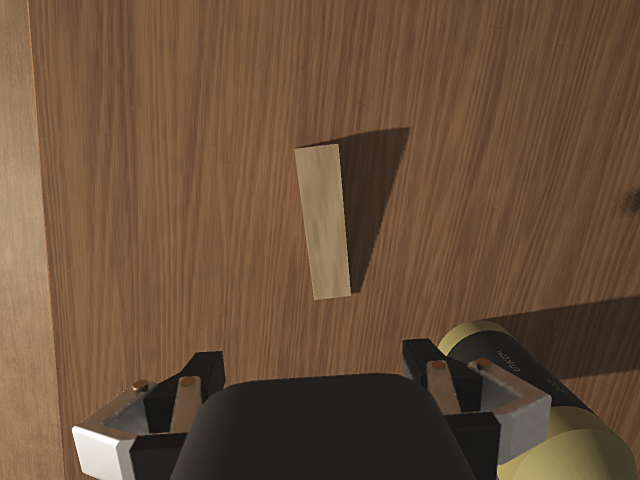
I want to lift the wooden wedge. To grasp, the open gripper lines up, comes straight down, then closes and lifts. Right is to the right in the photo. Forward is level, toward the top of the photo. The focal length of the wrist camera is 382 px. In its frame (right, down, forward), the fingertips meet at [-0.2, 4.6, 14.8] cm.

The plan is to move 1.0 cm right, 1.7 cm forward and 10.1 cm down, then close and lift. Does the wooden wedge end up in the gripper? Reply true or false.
true

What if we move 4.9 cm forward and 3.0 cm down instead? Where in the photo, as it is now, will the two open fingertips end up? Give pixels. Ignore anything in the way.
[230, 224] and [390, 216]

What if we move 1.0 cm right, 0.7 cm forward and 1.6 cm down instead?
[254, 329] and [416, 319]
